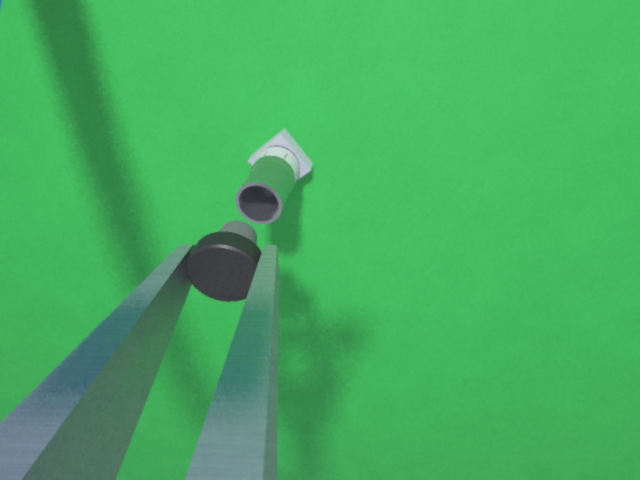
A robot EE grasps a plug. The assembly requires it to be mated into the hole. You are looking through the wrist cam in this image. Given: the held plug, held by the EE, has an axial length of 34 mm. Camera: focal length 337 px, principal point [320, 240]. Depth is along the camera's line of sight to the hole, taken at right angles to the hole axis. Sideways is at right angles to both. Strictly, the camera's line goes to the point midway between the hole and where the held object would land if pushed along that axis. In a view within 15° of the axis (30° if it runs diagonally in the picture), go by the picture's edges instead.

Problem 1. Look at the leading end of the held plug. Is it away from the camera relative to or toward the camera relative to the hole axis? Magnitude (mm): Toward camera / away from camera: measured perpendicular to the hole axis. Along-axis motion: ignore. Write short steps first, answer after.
Leading end at [238, 236], hole at [258, 204]
Gap along the axis ≈ 39.0 mm
Pushed straight in, it lands at [257, 202]
Its miss has a component of 1.0 px toward the camera
Scale that way ≈ 1.28 px/mm
Offset = 1.0 / 1.28 = 0.8 mm
Final answer: Toward, 0.8 mm
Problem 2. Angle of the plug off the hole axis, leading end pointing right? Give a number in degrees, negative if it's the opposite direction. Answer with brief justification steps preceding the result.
Leading end at [238, 236]
30 mm back along its center line: [225, 271]
If it were straight, that would be at [220, 270]
The difference has a component of 5.0 px right
At about 2.12 px/mm, that's 5.0 / 2.12 = 2.4 mm
Its back end leans asin(2.4 / 30) = 5° that way, so its leading end points left
Final answer: -5
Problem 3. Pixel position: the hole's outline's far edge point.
[250, 218]
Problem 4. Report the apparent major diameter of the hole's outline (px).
42 px
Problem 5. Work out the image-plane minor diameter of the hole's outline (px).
34 px
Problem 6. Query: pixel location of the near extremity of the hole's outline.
[266, 188]
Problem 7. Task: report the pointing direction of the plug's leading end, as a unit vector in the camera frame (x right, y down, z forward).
[0.02, -0.57, 0.82]
